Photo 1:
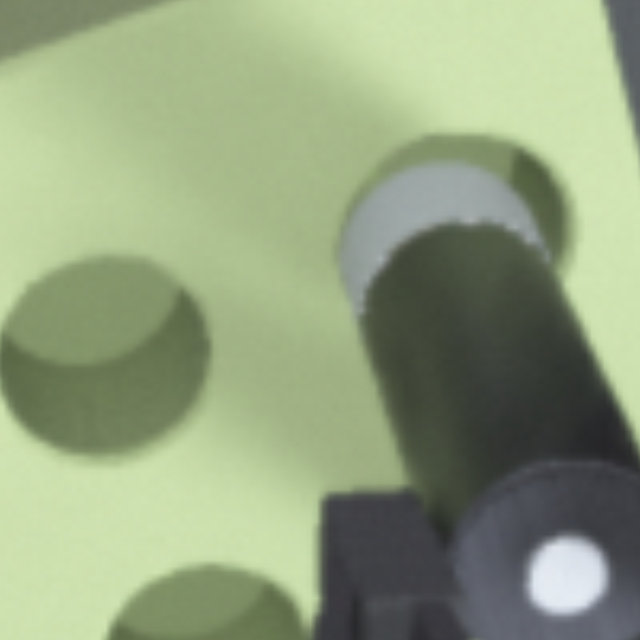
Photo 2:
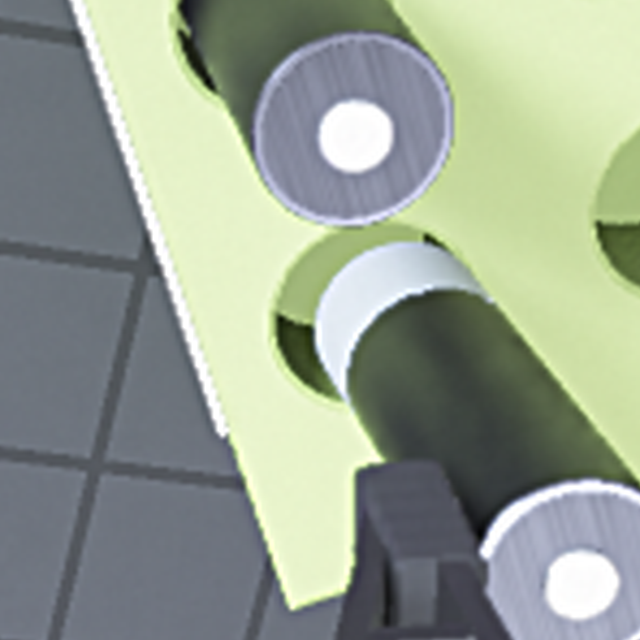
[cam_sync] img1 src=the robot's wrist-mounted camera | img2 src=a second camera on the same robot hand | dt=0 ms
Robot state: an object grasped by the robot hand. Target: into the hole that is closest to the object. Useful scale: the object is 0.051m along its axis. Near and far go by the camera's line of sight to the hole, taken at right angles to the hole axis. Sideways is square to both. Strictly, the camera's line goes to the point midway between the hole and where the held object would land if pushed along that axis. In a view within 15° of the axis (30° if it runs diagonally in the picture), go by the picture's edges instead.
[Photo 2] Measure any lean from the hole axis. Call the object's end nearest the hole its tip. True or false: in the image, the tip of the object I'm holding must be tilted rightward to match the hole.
True

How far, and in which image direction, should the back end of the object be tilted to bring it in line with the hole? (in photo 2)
2° to the left

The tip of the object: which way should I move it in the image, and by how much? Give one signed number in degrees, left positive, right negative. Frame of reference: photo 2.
-2°

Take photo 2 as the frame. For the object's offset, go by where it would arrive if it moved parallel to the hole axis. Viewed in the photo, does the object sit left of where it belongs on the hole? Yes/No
No

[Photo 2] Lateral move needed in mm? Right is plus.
-1.7 mm
